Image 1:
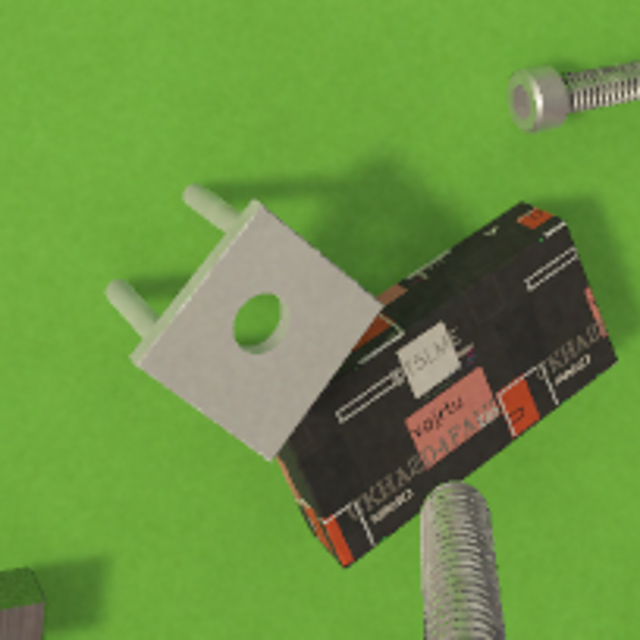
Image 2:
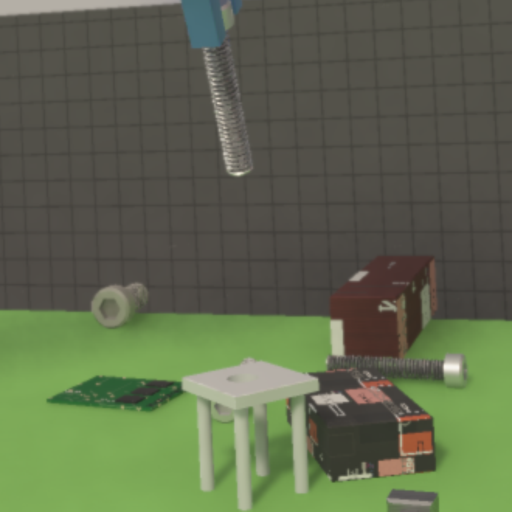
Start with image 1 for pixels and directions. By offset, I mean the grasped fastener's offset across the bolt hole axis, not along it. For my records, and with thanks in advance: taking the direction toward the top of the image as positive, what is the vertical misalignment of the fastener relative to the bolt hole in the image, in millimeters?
-2.9 mm

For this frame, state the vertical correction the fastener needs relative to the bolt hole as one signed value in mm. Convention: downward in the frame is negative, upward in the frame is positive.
+2.9 mm

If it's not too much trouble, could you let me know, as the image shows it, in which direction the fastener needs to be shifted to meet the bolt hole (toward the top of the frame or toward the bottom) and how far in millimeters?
Toward the top of the frame, 2.9 mm

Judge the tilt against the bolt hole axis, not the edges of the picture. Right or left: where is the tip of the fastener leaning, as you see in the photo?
right
